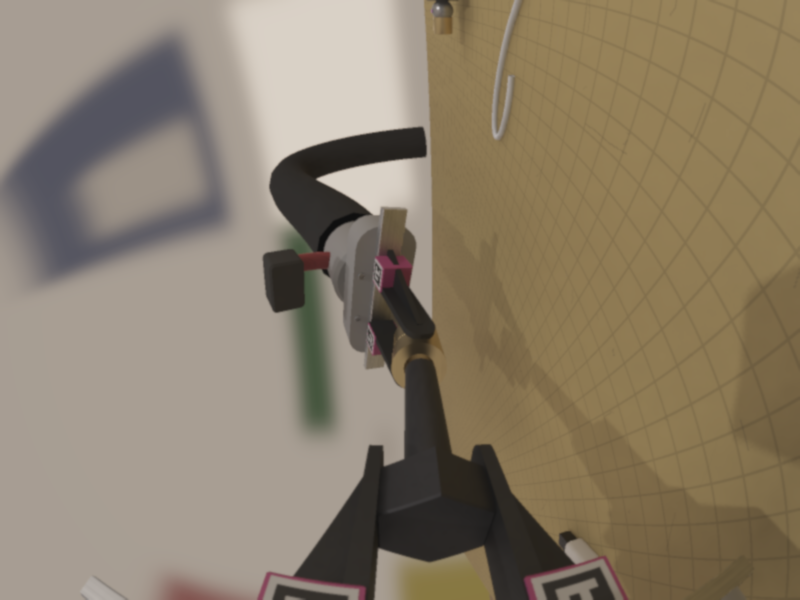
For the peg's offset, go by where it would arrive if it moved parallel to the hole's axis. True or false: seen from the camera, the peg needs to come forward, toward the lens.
False
